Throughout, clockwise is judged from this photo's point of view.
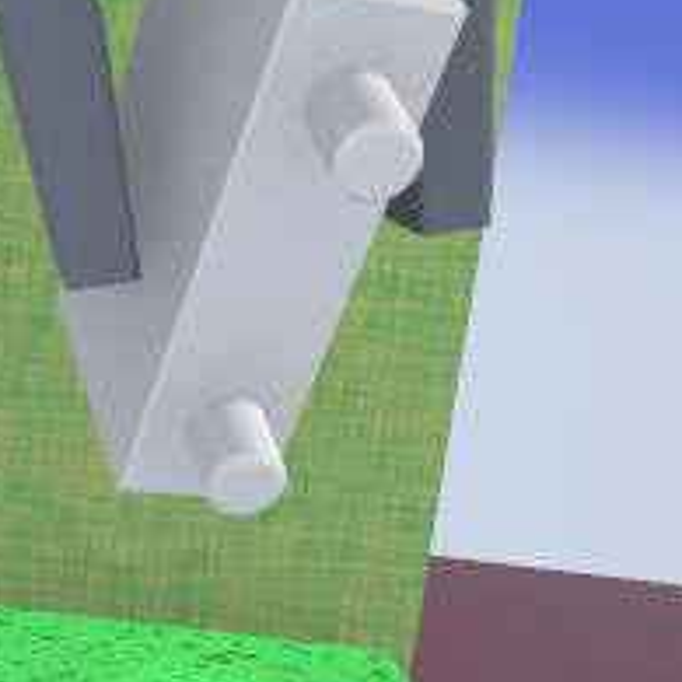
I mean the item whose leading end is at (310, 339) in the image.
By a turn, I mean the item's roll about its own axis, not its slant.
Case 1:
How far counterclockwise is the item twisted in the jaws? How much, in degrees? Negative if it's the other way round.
-21
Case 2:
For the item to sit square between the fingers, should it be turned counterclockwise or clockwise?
counterclockwise
